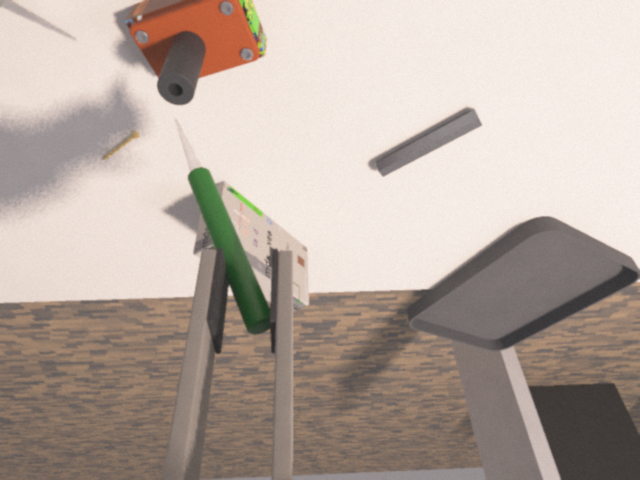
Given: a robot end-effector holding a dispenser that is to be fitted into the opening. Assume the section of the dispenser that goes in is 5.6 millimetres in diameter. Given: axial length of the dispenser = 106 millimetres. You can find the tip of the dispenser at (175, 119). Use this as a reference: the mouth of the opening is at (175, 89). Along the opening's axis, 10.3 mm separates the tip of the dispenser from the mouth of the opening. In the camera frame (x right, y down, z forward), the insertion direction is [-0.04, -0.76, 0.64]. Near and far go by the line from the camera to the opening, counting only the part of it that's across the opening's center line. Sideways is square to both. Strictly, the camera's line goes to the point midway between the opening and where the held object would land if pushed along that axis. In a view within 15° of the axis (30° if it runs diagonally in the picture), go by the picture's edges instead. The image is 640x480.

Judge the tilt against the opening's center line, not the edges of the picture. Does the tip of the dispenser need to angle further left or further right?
Further right
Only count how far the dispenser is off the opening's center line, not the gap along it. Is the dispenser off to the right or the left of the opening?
It's off to the right.
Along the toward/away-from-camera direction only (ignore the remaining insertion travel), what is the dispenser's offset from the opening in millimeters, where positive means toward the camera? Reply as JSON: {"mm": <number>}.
{"mm": -7.1}
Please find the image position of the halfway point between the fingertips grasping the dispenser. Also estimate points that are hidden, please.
(249, 267)
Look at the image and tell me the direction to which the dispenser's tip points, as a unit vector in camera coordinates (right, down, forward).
[-0.42, -0.76, 0.49]
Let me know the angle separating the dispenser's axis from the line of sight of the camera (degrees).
39
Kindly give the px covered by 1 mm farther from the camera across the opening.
1.9
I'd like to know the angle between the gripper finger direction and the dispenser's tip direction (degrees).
24
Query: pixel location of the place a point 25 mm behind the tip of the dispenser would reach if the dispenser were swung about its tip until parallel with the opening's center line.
(164, 155)
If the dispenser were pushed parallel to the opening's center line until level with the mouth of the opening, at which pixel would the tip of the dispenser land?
(179, 105)
